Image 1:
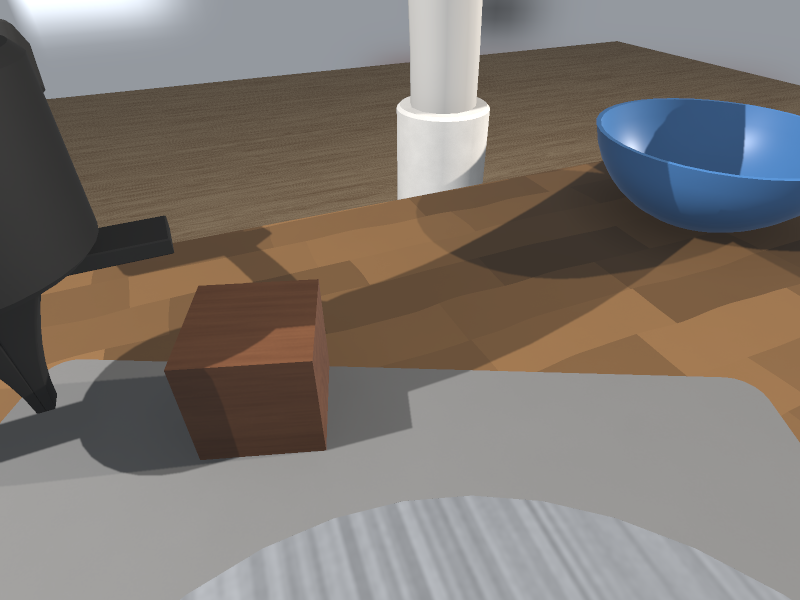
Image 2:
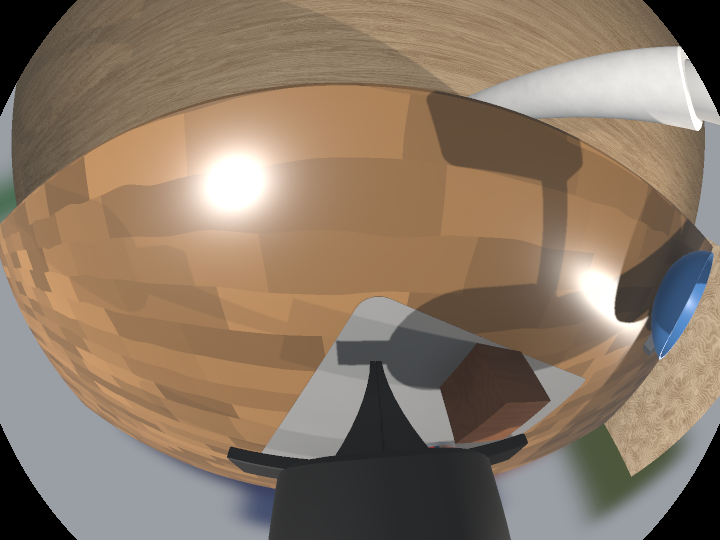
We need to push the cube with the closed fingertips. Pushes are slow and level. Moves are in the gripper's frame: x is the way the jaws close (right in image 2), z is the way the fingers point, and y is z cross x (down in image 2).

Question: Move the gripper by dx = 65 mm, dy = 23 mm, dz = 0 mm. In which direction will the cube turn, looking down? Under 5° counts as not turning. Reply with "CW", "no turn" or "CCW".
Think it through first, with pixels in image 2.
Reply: The push goes from (375, 364) to (471, 379).
In image 2, it goes mostly right.
The center of mass is at (493, 395). Projected to the push's height, it's at (486, 381).
The push's line passes through the center of mass.
Pushing right, through the center of mass, slides it with almost no turn.
Answer: no turn

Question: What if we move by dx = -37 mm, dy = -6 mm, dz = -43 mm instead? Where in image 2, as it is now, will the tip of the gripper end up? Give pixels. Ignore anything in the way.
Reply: (294, 427)

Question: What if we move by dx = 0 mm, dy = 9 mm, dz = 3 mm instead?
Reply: (374, 371)

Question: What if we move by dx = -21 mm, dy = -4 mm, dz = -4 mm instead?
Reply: (337, 365)

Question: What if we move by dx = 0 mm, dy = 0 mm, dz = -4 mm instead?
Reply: (375, 369)

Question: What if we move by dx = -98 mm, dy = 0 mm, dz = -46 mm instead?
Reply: (184, 416)
